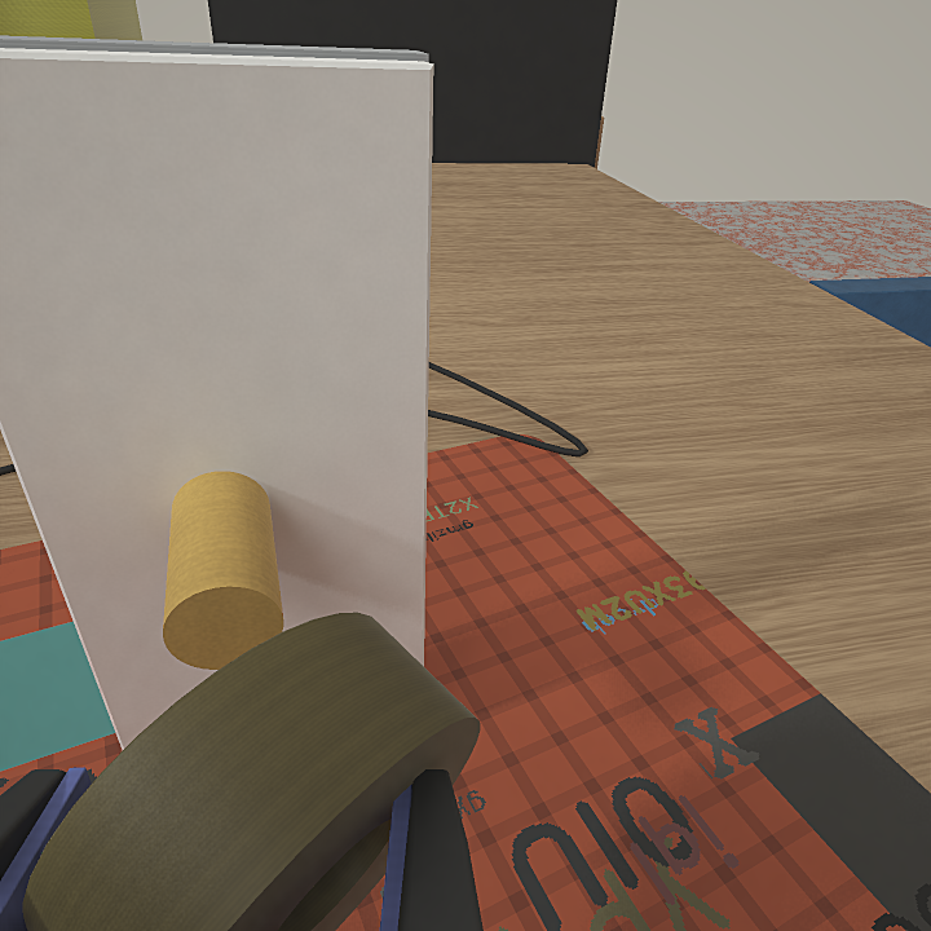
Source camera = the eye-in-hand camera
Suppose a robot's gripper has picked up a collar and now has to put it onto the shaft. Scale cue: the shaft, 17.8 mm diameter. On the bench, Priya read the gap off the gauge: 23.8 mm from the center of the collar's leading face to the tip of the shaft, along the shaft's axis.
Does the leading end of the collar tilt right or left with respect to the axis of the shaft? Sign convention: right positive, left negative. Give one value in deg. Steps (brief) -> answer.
Leading end at (236, 766)
10 mm back along its center line: (283, 826)
If it were straight, that would be at (238, 841)
The difference has a component of 46.8 px right
At about 8.8 px/mm, that's 46.8 / 8.8 = 5.3 mm
Its tail end leans asin(5.3 / 10) = 32° that way, so its leading end points left
Final answer: -32
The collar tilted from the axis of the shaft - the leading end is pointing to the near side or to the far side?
Near side
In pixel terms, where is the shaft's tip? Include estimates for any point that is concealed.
(224, 629)
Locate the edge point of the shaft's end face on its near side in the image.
(223, 586)
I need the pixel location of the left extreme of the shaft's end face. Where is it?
(162, 636)
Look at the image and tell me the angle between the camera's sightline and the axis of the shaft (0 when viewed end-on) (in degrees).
45
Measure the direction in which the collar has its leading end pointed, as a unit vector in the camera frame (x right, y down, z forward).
[-0.72, -0.56, 0.40]
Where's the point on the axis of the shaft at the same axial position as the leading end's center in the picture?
(228, 764)
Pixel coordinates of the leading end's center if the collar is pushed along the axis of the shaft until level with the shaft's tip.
(231, 631)
